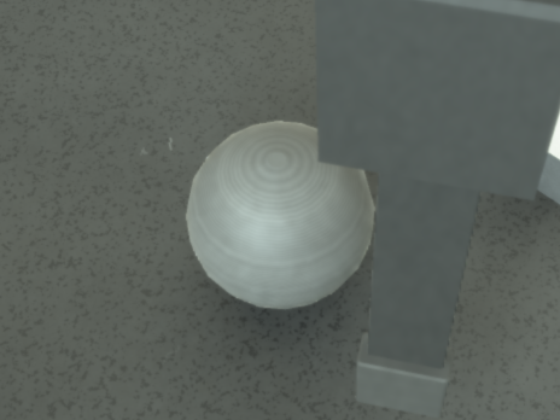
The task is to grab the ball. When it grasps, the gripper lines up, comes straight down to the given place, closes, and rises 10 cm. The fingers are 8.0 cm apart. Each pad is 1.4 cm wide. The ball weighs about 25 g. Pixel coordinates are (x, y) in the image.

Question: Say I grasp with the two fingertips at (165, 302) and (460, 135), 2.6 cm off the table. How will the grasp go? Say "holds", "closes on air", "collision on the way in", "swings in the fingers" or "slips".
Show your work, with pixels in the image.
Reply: Way in: clear.
The fingers overlap it by 1.7 cm from their tips.
Width at the pads: 4.1 cm
Once gripped, the pads press on it about 10° from head-on.
Weight: about 25 g
Center of mass: (281, 215), 0.7 cm horizontally from the middle of where it's gripped
The pads can hold that.
Answer: holds
